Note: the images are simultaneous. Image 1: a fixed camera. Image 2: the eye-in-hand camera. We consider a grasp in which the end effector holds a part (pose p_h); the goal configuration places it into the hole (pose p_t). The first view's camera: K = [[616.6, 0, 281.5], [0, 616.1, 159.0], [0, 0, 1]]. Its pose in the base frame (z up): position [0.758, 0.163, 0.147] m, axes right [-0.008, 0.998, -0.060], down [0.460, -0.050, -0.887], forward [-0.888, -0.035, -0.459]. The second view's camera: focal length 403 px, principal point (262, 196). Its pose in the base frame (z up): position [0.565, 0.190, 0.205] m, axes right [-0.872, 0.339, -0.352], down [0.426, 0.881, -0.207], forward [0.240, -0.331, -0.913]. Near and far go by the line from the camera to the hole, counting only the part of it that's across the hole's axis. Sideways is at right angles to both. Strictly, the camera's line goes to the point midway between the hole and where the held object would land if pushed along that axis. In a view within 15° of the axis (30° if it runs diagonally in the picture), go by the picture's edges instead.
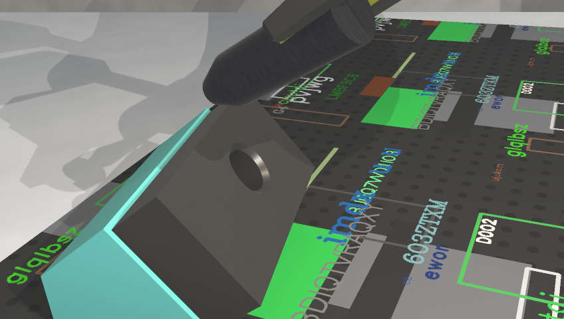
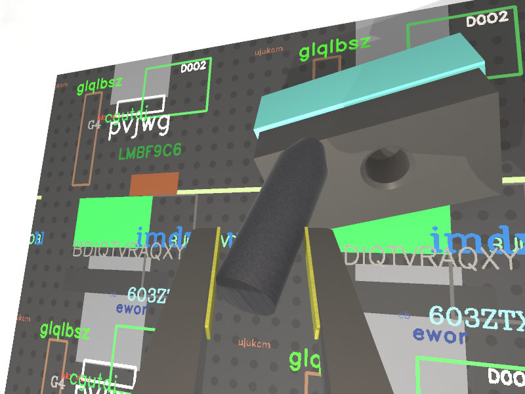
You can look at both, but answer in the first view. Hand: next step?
Tilt the part's back end 7.7° toward the top of the picture and 18.0° to the far side, pivoting on its leading end. Move the part 28.2 mm toward the bottom of the picture and 27.1 mm to the far side. Then guide it straight in.
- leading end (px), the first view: (215, 90)
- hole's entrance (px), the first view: (250, 167)
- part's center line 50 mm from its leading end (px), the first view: (330, 24)
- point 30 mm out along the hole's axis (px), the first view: (310, 125)
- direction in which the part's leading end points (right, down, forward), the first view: [-0.67, 0.26, 0.70]
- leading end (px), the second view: (311, 148)
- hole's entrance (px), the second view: (387, 168)
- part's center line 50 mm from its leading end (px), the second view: (254, 272)
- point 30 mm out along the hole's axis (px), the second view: (399, 217)
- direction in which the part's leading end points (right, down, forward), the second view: [0.37, -0.72, 0.58]
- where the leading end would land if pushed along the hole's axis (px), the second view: (311, 116)
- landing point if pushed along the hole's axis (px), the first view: (168, 128)
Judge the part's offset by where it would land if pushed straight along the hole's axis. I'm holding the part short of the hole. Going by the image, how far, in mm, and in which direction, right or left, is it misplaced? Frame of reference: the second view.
26.5 mm, left
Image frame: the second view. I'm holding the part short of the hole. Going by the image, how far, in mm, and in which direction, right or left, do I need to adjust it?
26.5 mm, right
